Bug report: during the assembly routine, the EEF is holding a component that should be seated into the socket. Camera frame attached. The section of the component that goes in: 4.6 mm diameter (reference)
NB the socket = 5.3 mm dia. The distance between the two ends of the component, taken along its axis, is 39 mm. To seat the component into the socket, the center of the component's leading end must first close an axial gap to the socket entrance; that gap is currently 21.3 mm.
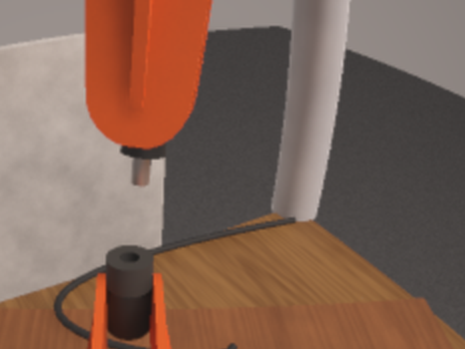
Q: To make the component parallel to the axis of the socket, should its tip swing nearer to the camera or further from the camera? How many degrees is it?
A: Can't tell exactly from this view: somewhere between 10° nearer and 19° further. A closer look or another angle would help.
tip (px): [139, 183]
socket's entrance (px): [129, 257]
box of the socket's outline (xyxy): [119, 252, 139, 262]
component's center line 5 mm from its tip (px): [141, 163]
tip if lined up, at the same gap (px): [130, 182]
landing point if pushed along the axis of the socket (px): [138, 258]
